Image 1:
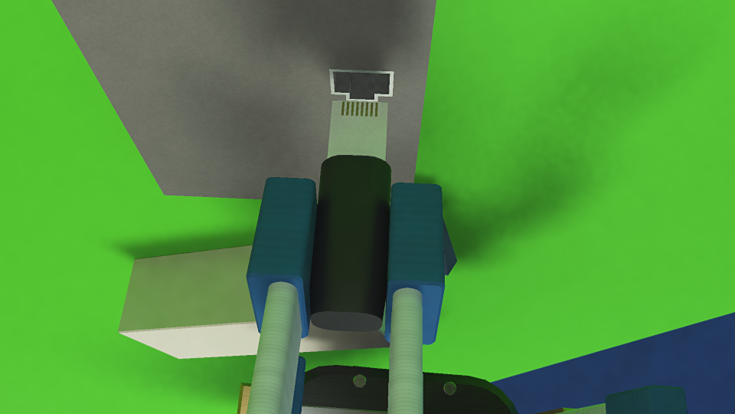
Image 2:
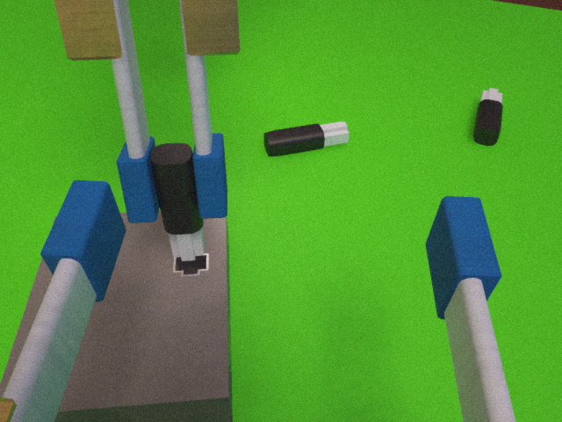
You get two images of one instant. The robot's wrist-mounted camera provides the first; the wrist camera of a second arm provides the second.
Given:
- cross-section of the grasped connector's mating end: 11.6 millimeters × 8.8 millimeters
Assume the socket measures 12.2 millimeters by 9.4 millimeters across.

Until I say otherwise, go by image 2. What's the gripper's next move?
It's lined up and straight, so guide it straight in.
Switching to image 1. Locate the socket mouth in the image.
(361, 83)
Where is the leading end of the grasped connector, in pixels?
(360, 109)
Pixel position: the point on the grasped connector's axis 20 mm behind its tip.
(355, 191)
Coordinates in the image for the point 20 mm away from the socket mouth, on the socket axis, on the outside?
(356, 161)
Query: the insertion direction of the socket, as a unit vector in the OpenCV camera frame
[0.05, -0.89, 0.46]
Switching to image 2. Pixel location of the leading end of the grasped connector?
(189, 250)
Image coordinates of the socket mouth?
(191, 262)
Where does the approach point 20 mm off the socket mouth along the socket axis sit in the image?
(184, 227)
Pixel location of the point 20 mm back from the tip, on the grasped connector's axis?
(182, 213)
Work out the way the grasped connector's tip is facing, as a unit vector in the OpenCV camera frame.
[0.00, 0.72, 0.69]
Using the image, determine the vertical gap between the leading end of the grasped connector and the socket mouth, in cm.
0.73
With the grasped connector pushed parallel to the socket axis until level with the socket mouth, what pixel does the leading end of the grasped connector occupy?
(191, 262)
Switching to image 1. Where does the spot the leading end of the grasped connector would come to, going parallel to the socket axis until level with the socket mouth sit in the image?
(362, 82)
